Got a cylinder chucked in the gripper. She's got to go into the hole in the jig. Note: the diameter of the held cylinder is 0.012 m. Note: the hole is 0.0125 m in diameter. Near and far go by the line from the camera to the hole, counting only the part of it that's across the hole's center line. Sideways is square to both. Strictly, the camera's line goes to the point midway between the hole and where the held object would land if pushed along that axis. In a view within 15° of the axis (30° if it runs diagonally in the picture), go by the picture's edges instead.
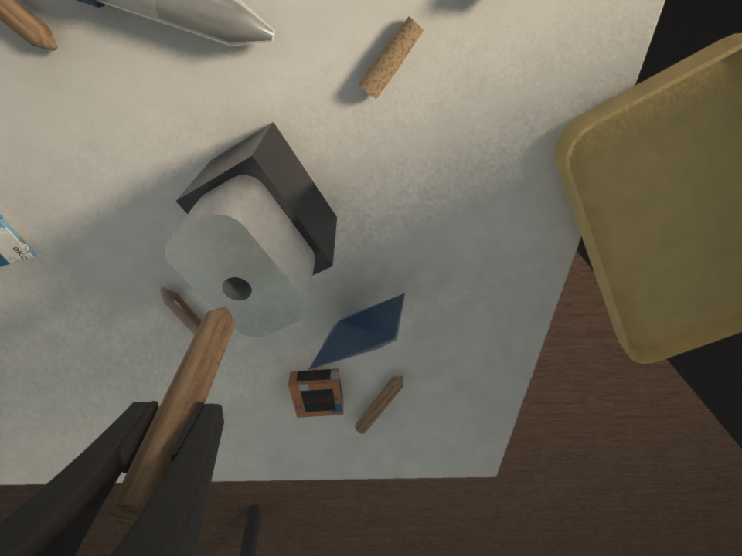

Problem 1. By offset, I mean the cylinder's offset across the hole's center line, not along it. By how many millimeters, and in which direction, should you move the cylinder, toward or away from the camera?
1.3 mm toward the camera
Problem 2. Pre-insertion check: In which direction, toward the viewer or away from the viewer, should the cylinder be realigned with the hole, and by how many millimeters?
Toward the viewer, 1.3 mm
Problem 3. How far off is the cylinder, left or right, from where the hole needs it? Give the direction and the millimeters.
1.5 mm left
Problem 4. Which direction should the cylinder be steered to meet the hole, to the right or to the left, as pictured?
It should be steered to the right.
